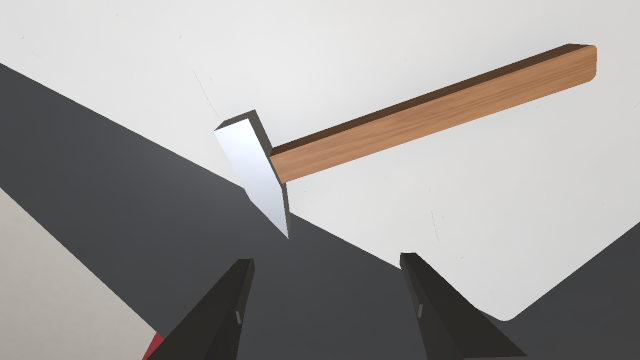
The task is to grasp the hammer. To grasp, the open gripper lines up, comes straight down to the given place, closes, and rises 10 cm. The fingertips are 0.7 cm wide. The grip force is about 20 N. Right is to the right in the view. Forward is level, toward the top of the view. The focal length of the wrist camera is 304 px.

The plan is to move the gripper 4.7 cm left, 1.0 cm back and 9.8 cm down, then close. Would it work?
Yes.

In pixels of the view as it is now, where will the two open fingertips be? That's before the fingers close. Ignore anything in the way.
(217, 185) and (306, 181)

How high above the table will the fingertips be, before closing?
1.8 cm
